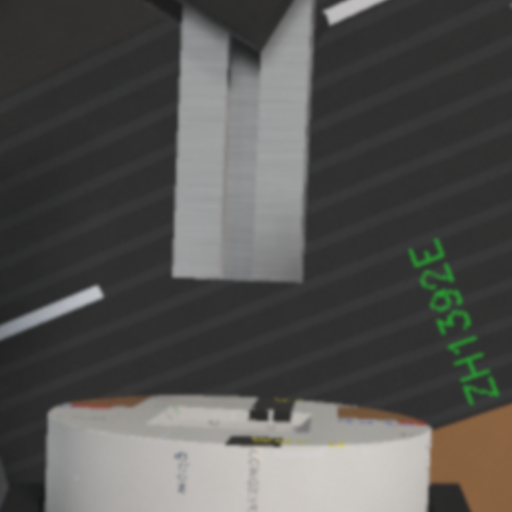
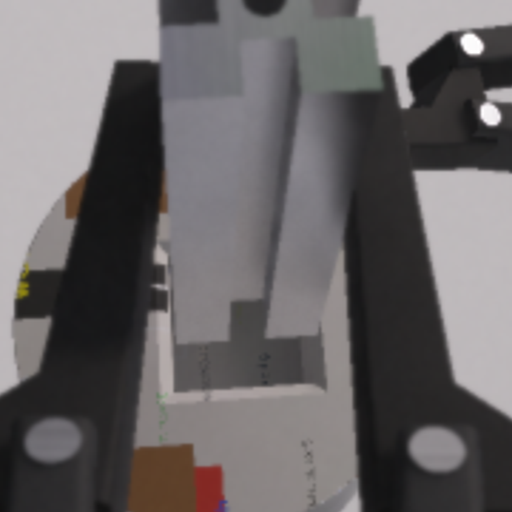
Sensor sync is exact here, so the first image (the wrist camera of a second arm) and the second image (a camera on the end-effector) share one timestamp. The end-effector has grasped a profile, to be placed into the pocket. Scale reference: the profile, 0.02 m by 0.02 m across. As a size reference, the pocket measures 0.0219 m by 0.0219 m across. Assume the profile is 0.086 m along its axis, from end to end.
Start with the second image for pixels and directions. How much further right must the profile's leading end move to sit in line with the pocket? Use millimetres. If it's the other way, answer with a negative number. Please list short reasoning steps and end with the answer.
Tip at (242, 270), pocket at (239, 314)
Gap along the axis ≈ 23.4 mm
Pushed straight in, it lands at (238, 313)
Its miss has a component of 0.6 px left
Scale that way ≈ 6.29 px/mm
Offset = 0.6 / 6.29 = 0.1 mm
Answer: 0.1

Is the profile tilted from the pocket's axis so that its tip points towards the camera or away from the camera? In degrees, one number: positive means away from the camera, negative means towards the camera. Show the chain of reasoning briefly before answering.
Tip at (242, 270)
50 mm back along its center line: (252, 140)
If it were straight, that would be at (252, 140)
The difference has a component of 0.1 px away from the camera
At about 8.17 px/mm, that's 0.1 / 8.17 = 0.0 mm
Its tail end leans asin(0.0 / 50) = 0° that way
Answer: 0

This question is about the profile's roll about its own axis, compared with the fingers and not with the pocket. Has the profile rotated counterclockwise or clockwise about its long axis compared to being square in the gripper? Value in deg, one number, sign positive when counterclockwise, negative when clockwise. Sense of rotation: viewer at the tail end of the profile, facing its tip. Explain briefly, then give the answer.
Across its tip, its midline runs from (173, 274) to (310, 265)
Square in the fingers, that would run from (173, 267) to (311, 272)
So it's rolled about 5° counterclockwise
Answer: 5

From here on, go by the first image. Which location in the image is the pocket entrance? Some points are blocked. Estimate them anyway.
(234, 418)

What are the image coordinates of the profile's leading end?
(241, 280)

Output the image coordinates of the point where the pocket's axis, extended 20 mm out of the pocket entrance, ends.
(239, 300)

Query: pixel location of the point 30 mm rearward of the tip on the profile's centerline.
(248, 99)

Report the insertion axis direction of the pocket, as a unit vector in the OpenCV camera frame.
[-0.04, 1.00, 0.06]

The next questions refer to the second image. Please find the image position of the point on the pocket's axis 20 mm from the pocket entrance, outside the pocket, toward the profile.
(242, 277)

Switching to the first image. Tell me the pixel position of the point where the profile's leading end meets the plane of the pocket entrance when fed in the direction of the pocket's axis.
(235, 418)

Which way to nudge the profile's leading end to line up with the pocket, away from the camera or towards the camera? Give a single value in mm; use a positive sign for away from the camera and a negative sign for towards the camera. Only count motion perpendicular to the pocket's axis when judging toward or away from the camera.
-0.1
